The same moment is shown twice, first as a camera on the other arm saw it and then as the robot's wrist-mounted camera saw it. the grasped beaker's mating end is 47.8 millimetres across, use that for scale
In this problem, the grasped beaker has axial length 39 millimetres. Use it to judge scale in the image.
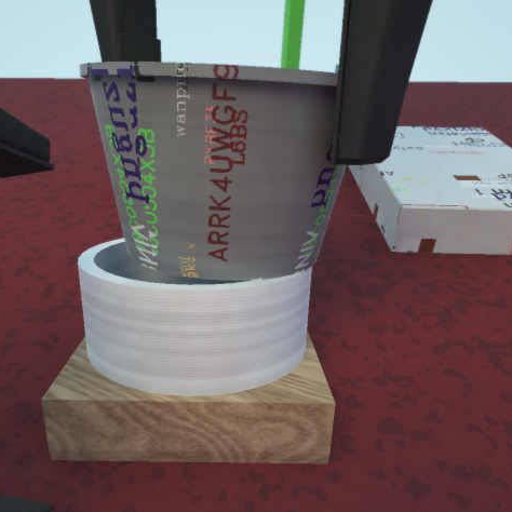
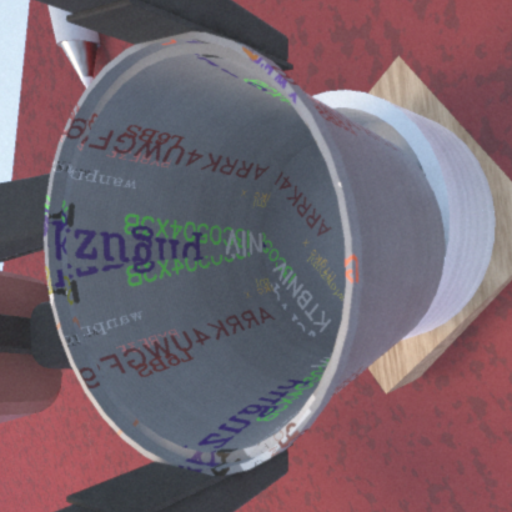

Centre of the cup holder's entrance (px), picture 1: (196, 254)
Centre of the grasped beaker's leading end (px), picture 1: (222, 249)
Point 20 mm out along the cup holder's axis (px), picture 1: (196, 172)
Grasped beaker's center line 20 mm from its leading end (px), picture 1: (226, 167)
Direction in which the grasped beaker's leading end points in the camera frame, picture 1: [-0.05, 0.91, 0.41]
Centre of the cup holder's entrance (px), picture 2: (331, 223)
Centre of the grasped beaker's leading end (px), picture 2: (346, 242)
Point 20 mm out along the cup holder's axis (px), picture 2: (260, 219)
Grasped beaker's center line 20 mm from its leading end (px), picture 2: (275, 248)
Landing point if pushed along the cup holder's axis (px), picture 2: (350, 242)
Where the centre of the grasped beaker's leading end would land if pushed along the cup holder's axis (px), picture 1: (222, 254)

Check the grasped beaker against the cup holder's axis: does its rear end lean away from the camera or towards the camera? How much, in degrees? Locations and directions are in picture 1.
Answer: 2° towards

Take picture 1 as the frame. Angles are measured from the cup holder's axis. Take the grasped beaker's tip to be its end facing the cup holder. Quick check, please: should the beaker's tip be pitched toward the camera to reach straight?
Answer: Yes

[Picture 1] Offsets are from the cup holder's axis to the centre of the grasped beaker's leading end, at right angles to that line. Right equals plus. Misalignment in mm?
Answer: 6.6 mm

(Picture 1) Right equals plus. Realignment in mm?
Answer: -6.6 mm

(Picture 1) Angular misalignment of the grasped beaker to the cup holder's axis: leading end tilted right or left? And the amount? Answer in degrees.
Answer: 2° left

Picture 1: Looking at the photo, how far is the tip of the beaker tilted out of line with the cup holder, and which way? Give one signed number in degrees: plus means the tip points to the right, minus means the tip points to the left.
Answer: -2°

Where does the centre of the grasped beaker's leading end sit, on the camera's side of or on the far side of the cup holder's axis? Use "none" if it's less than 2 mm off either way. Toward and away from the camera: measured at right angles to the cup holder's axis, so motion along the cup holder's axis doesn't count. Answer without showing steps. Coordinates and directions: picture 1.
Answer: none

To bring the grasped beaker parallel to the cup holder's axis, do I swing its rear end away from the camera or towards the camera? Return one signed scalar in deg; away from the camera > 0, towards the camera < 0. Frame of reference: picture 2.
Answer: 0

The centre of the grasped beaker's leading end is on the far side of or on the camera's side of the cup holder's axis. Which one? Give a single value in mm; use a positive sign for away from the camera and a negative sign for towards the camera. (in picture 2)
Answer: -5.0
